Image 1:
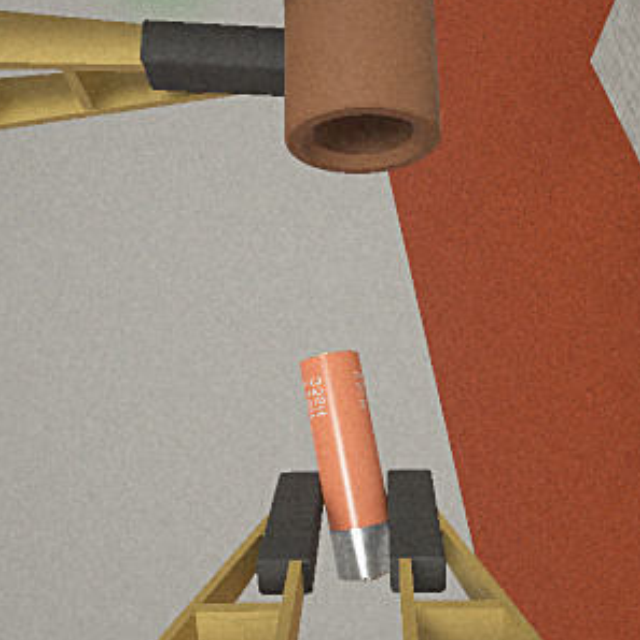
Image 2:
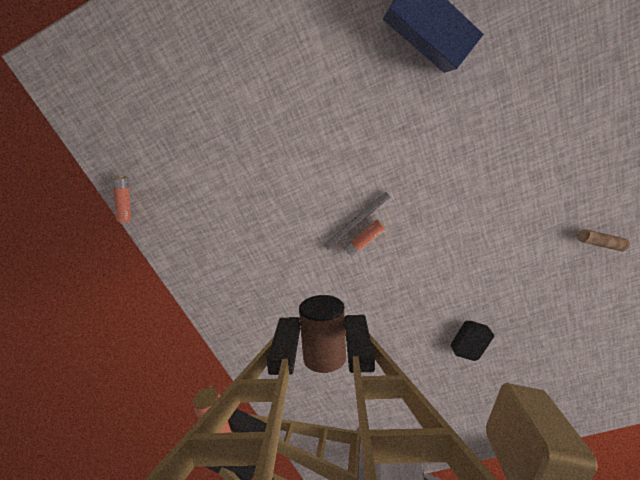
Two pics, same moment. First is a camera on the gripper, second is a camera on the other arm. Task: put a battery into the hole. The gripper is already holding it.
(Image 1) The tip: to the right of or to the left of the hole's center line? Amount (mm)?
Left, 7.2 mm
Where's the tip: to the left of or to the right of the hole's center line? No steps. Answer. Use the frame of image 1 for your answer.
Left
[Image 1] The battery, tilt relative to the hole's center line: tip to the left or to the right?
Left
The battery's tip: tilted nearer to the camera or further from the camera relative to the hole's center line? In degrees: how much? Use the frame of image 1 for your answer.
Nearer, 0.4 deg
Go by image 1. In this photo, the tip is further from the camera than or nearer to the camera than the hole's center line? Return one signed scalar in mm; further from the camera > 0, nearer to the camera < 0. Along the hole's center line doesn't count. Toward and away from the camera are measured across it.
67.7
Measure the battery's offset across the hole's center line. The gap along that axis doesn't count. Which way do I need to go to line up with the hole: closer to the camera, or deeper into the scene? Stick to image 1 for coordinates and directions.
Closer to the camera.
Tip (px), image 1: (328, 356)
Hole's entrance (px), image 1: (362, 144)
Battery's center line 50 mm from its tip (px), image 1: (369, 573)
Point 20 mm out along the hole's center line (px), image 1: (367, 275)
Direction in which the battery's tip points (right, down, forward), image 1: [-0.19, -0.96, 0.19]
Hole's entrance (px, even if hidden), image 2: (324, 358)
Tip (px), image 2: (205, 397)
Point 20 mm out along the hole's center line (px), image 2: (326, 388)
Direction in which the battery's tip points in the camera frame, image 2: [-0.07, -0.89, -0.45]
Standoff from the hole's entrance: 22.4 mm
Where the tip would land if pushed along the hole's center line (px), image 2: (198, 363)
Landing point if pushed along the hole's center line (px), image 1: (326, 266)
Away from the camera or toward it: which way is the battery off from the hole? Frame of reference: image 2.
away
